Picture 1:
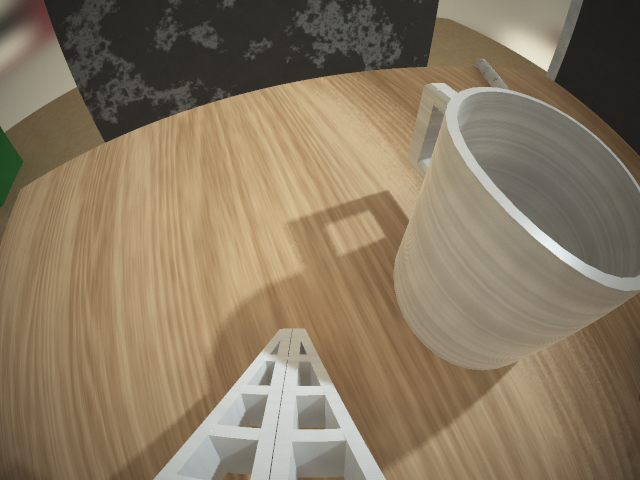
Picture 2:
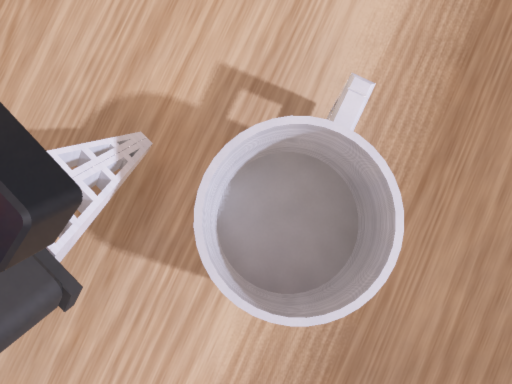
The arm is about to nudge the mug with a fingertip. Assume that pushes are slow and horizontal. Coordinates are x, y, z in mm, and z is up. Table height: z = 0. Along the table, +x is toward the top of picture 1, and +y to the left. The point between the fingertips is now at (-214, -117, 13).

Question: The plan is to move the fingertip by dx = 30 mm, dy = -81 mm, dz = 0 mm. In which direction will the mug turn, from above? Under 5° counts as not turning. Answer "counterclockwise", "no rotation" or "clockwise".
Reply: no rotation
